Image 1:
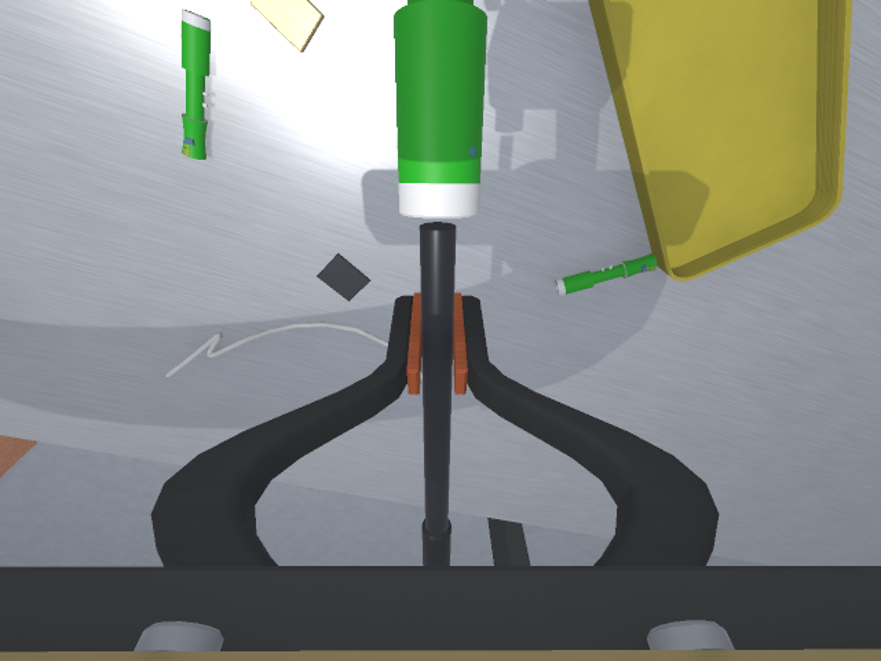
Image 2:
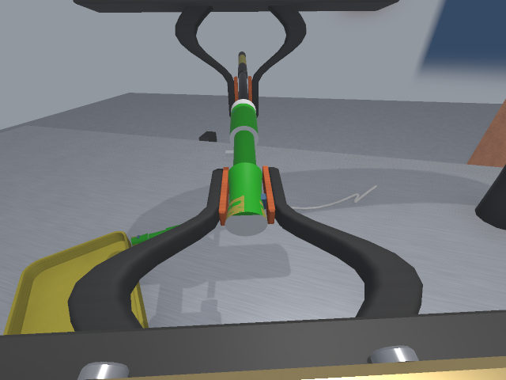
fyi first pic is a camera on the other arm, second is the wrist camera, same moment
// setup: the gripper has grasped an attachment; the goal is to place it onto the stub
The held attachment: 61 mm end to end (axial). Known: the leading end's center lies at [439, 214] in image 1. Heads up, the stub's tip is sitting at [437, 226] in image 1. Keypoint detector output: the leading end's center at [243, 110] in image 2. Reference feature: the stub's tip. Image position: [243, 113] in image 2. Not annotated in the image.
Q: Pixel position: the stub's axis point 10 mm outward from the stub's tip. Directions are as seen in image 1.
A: [438, 151]

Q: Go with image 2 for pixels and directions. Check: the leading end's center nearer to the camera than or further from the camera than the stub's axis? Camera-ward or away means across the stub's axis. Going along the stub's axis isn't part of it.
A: nearer

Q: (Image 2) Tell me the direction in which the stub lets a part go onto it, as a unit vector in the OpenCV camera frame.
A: [-0.04, -0.64, 0.76]

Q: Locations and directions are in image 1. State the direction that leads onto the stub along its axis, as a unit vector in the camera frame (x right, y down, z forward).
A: [-0.01, 0.87, 0.48]

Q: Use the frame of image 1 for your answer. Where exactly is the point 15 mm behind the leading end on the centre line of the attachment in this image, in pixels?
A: [440, 91]

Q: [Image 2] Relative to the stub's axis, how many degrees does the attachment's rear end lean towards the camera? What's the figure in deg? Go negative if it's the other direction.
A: -7

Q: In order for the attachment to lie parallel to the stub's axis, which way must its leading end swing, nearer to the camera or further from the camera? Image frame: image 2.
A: further

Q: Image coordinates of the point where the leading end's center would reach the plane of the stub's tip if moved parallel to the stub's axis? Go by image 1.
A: [439, 229]

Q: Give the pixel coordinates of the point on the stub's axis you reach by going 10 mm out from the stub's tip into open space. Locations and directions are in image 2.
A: [244, 121]

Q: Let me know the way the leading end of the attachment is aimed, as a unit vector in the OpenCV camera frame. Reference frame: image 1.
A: [-0.01, 0.93, 0.38]

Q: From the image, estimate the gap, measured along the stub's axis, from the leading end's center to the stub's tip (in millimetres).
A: 2.0

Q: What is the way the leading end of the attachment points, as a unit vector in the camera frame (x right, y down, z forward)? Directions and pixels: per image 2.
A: [-0.04, -0.73, 0.68]

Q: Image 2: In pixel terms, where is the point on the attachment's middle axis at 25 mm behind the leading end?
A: [244, 143]

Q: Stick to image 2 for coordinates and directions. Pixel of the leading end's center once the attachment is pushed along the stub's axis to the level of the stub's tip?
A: [243, 109]

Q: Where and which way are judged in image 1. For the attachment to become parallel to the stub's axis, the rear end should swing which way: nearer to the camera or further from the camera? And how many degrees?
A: 7 deg nearer

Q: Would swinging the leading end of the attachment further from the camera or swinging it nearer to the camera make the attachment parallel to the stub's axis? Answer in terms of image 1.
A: further
